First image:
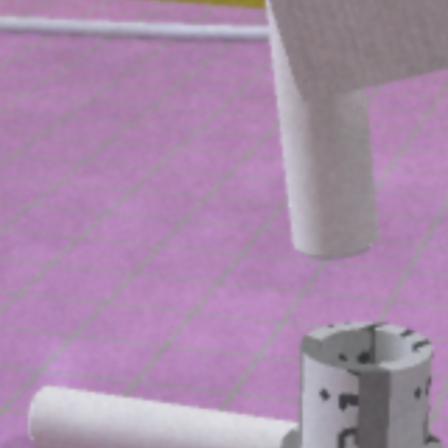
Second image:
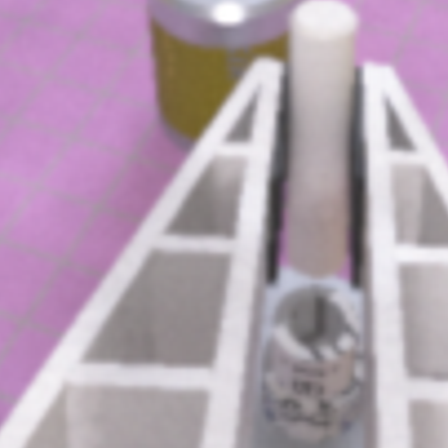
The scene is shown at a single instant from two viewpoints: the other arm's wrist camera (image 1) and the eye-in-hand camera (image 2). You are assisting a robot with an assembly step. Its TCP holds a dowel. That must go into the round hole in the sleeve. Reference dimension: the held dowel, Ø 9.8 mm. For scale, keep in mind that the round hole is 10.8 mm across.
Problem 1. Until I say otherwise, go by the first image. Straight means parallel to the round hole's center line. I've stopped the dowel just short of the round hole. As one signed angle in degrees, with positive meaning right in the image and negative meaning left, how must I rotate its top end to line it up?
7.2°
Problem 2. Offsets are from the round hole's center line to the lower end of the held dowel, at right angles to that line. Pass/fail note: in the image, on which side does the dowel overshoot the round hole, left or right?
Left
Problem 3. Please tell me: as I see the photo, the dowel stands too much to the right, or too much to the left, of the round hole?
Too much to the left
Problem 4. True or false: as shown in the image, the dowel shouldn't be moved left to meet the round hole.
True
